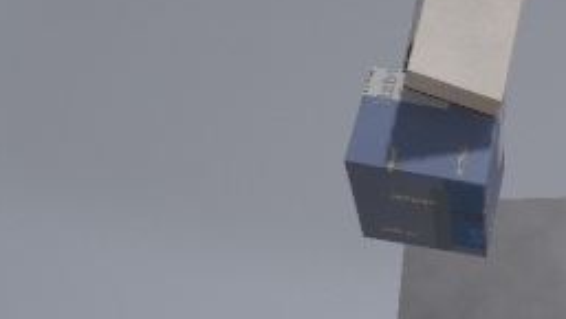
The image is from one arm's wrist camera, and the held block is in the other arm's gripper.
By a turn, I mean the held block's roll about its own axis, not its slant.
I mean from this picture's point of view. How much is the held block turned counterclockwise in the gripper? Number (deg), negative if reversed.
+15.1
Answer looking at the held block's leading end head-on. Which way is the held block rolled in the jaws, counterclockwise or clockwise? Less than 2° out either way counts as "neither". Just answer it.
counterclockwise
